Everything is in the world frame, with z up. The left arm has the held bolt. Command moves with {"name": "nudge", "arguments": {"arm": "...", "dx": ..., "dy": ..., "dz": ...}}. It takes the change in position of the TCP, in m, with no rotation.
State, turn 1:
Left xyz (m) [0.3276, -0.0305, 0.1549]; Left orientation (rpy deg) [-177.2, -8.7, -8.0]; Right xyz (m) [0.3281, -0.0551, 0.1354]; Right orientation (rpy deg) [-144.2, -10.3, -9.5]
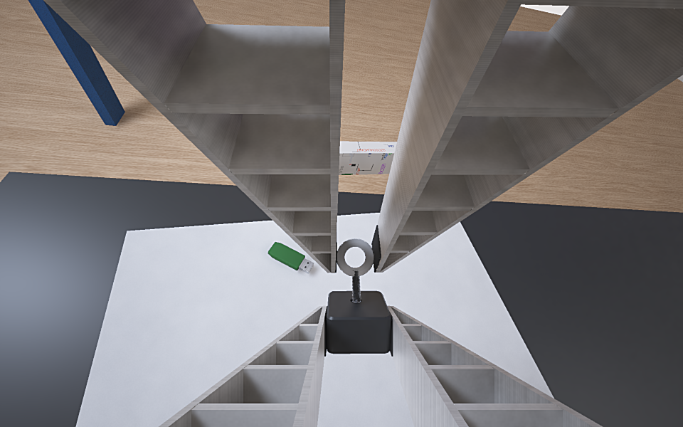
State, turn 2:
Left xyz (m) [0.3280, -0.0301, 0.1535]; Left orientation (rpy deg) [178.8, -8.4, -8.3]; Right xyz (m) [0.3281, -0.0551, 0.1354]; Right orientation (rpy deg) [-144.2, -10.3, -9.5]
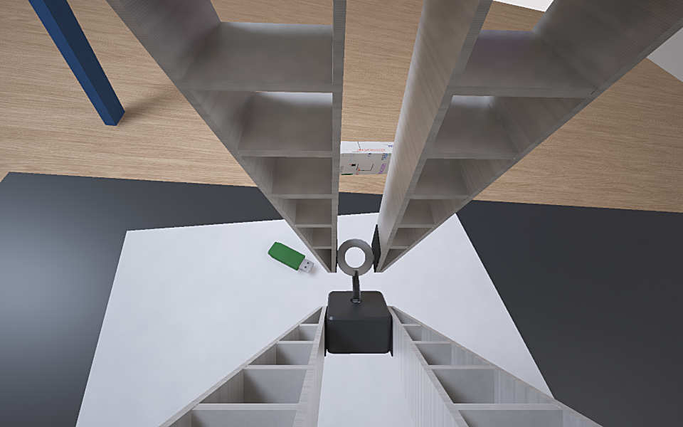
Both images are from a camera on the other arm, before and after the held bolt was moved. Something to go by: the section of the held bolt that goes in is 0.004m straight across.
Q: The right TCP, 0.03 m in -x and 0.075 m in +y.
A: {"name": "nudge", "arguments": {"arm": "right", "dx": -0.0300, "dy": 0.0750, "dz": 0.0000}}
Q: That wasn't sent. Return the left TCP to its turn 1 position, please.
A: {"name": "nudge", "arguments": {"arm": "left", "dx": -0.0004, "dy": -0.0004, "dz": 0.0014}}
